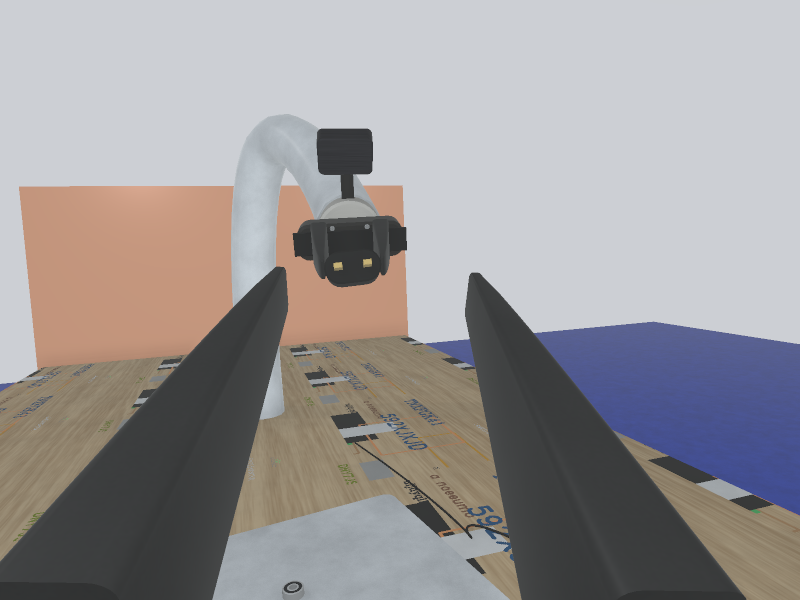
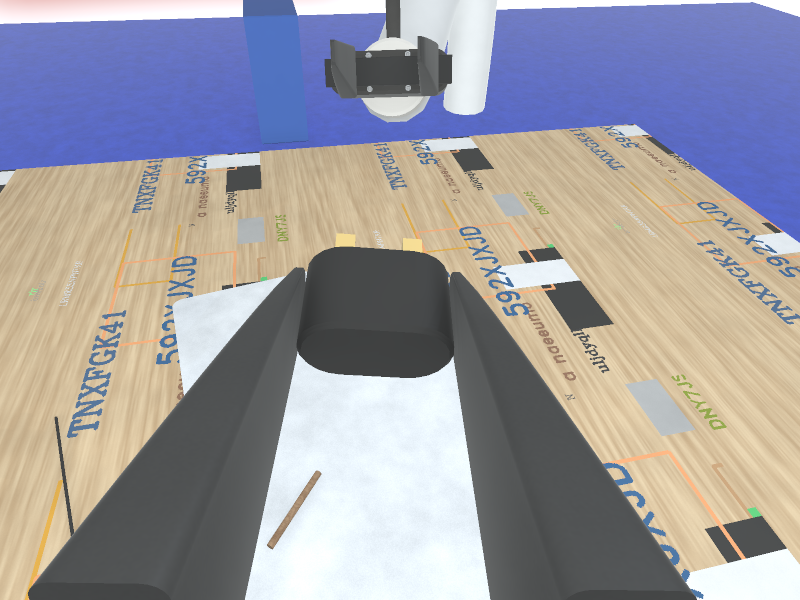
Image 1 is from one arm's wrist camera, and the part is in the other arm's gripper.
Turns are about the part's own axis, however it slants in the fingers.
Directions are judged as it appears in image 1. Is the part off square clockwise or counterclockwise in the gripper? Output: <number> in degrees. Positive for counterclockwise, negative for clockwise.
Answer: 3

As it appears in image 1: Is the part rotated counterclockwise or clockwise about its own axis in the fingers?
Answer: Counterclockwise

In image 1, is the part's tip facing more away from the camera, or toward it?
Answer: Toward
